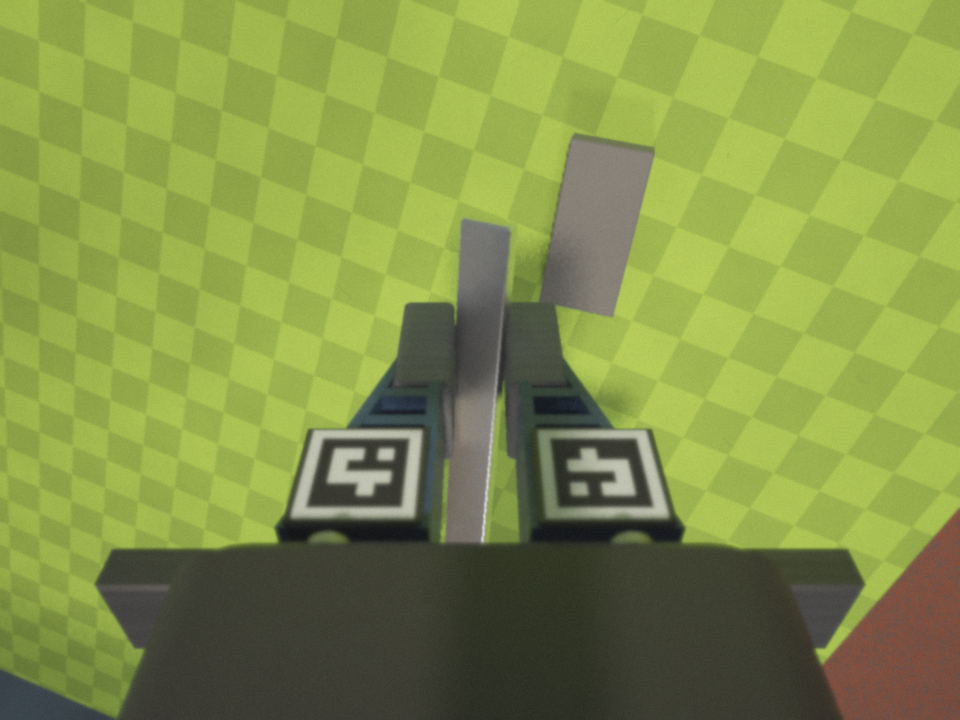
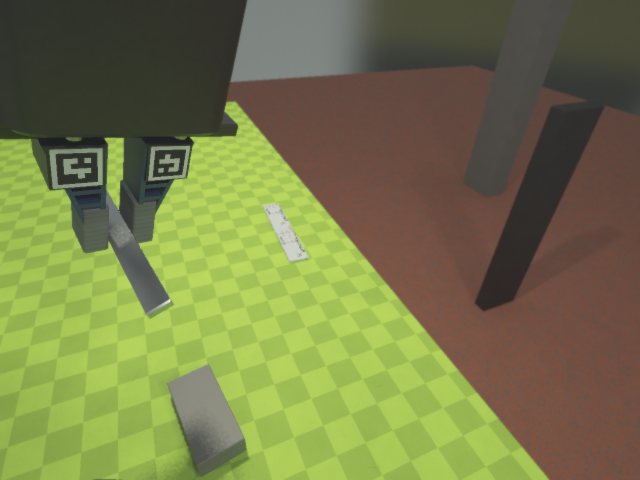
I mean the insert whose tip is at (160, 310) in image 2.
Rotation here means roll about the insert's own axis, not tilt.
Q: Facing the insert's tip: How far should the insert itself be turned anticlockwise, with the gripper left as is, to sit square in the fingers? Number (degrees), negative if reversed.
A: -24
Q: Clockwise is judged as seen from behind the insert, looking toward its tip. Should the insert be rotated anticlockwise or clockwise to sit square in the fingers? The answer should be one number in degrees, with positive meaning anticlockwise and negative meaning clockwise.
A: 24
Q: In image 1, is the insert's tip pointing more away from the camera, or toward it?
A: Away
